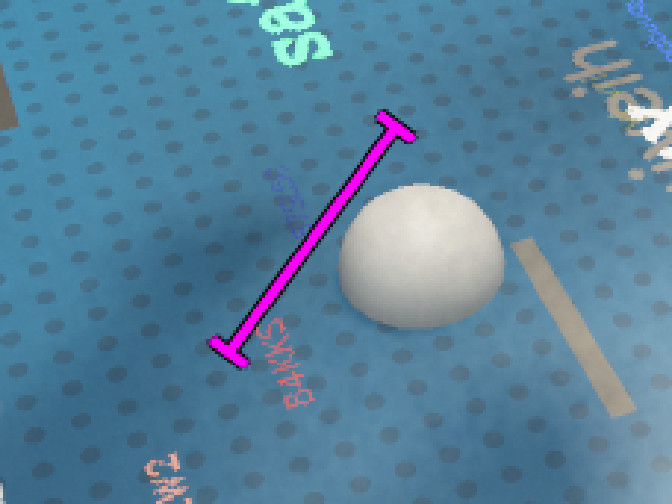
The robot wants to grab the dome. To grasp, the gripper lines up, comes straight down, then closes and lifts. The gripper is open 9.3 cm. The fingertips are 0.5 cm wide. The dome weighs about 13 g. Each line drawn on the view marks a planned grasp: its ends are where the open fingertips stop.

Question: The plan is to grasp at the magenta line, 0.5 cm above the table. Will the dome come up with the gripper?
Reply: No.
